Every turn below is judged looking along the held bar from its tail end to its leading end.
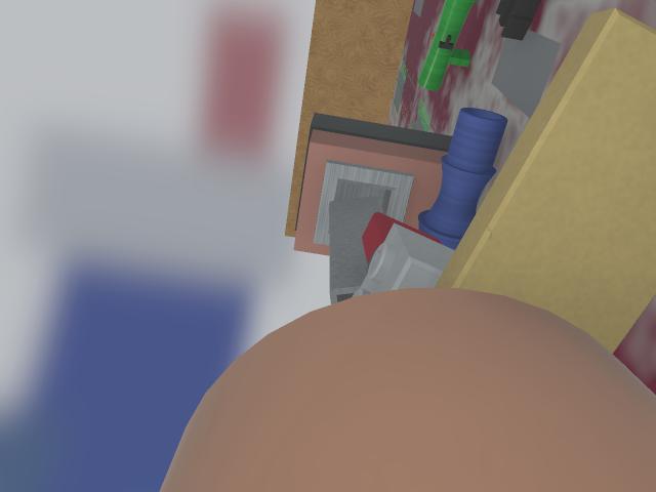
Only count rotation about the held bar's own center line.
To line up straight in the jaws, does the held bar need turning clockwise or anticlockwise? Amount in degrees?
clockwise, 31.7°
